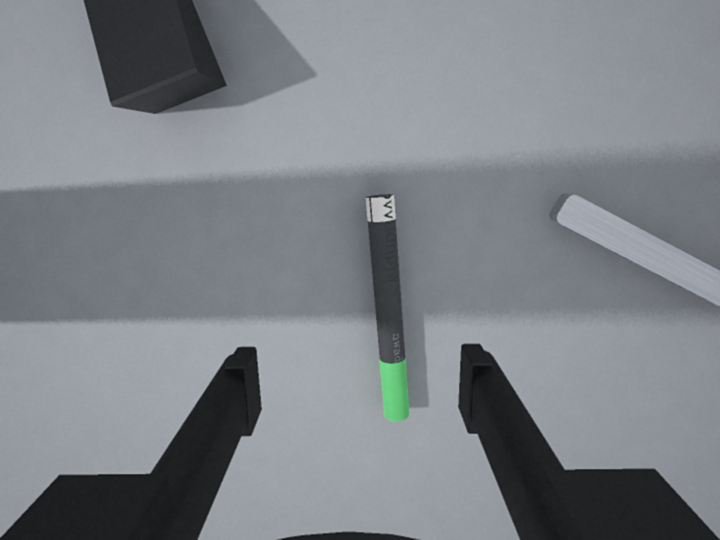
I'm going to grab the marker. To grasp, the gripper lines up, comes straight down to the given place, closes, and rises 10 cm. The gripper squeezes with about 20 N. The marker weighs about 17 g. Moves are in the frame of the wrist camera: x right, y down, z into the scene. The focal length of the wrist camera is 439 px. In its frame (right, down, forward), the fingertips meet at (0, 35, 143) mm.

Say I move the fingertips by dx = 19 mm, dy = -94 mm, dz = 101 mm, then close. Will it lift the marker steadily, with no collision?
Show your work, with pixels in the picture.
Open fingertips: (336, 164) and (453, 162)
Their height above the table: 6 mm
Way in: clear.
Between the pads: nothing. They close 7 mm to the side of it.
Answer: No
